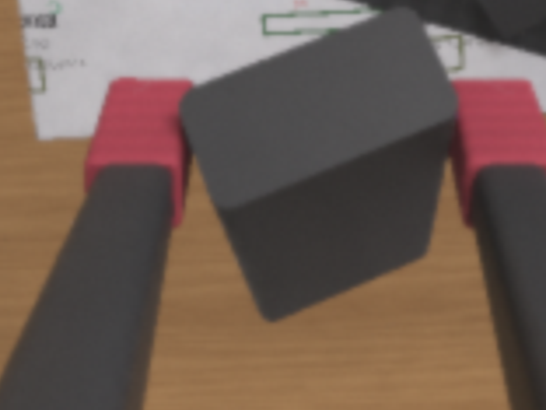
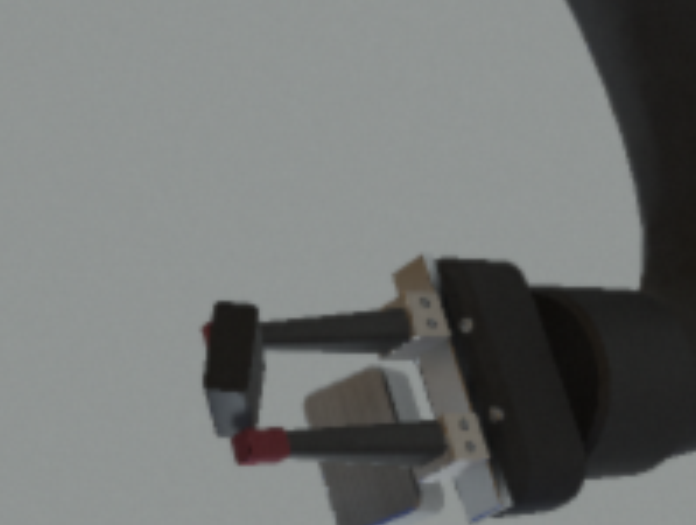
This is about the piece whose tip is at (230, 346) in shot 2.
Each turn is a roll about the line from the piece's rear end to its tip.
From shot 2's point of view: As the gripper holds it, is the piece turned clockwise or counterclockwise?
clockwise
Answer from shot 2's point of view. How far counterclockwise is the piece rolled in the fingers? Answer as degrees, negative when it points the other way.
-22
